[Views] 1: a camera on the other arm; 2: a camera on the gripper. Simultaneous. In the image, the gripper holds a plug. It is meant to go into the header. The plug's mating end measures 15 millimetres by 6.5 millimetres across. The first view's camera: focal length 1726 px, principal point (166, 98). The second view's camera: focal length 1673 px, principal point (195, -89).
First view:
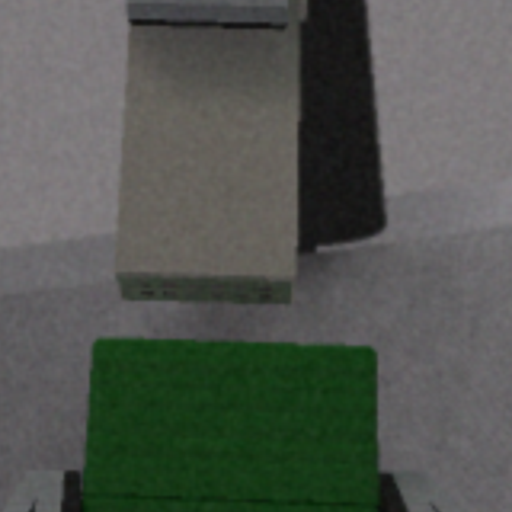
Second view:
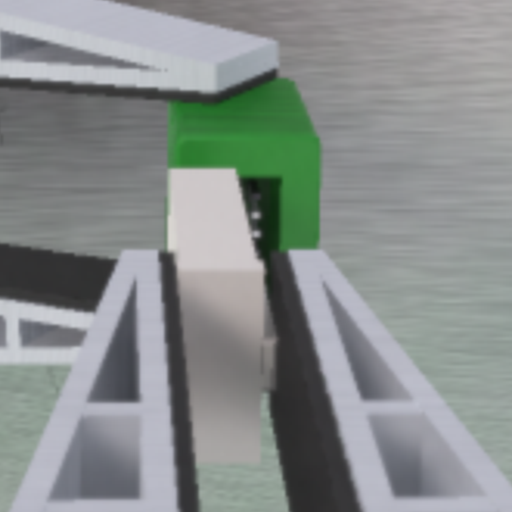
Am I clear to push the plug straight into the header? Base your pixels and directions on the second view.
Not yet. Shift the plug 4 mm right and 3 mm away from the camera. Then guide it straight in.
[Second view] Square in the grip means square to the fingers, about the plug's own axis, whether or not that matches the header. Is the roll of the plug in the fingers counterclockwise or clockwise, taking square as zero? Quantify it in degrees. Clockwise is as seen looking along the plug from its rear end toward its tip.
0°
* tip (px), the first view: (205, 290)
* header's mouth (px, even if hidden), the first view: (234, 366)
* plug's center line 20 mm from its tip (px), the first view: (213, 77)
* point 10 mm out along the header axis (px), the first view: (237, 256)
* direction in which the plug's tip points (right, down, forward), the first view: [-0.04, 0.90, -0.43]
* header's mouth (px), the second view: (246, 248)
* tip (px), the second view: (200, 240)
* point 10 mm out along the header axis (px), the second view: (255, 284)
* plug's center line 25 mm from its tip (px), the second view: (215, 343)
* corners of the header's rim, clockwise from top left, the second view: (215, 175), (281, 175), (278, 319), (212, 319)
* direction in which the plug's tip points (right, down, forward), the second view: [-0.05, -0.15, 0.99]
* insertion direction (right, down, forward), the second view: [-0.05, -0.15, 0.99]
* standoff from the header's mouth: 5 mm
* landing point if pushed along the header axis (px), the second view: (198, 224)
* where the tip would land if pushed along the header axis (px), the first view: (203, 347)
